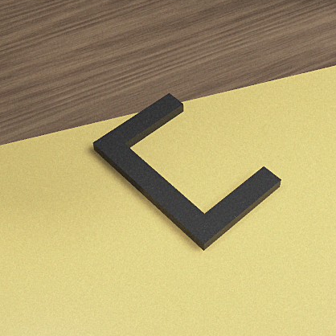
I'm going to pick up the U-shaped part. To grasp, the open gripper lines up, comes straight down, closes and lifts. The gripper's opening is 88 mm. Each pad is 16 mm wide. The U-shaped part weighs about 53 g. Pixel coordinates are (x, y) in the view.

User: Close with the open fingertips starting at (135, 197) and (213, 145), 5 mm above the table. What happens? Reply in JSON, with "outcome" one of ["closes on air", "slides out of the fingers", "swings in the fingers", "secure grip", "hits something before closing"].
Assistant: {"outcome": "secure grip"}
